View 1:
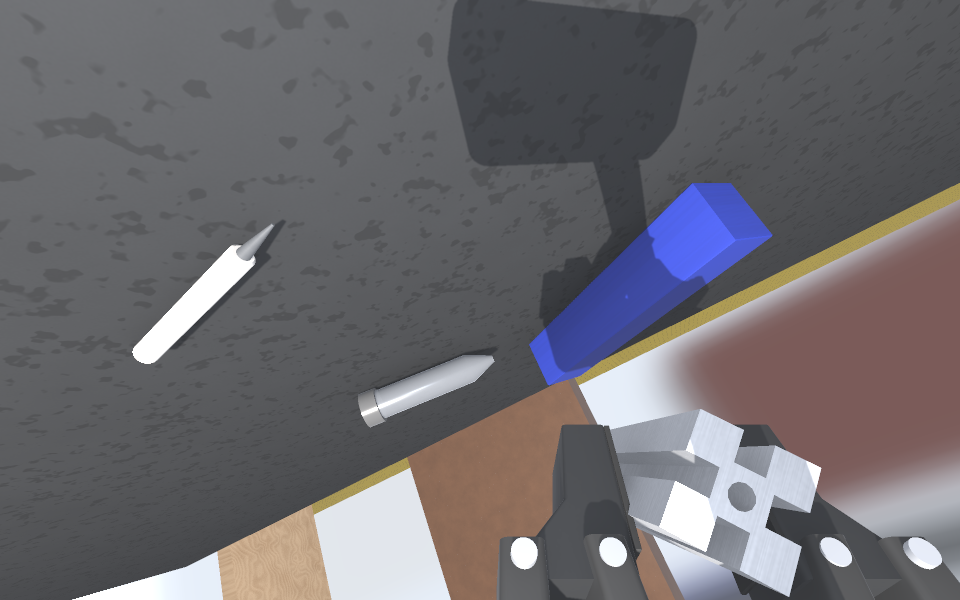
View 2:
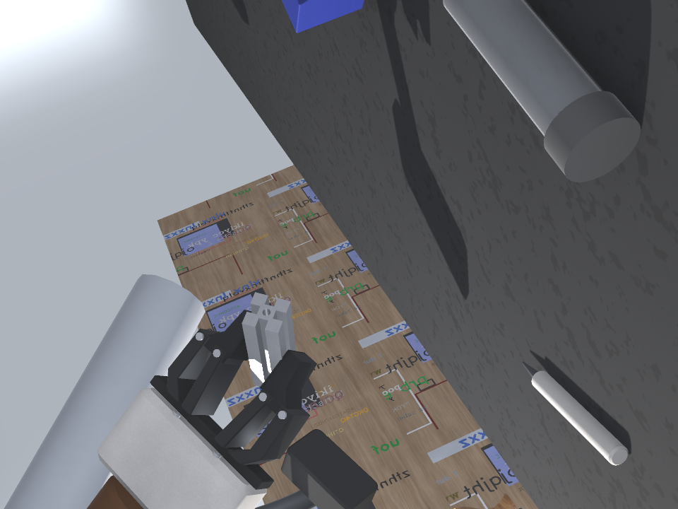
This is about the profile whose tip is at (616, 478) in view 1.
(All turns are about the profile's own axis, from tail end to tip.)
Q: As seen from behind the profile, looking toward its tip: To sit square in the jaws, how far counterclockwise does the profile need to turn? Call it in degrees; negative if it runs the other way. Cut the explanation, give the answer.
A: 28
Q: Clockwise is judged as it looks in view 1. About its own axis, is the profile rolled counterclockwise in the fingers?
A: no
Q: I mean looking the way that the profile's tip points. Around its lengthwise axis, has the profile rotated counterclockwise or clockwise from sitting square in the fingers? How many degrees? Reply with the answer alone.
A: clockwise, 28°
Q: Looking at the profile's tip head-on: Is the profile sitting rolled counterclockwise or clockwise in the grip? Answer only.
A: counterclockwise
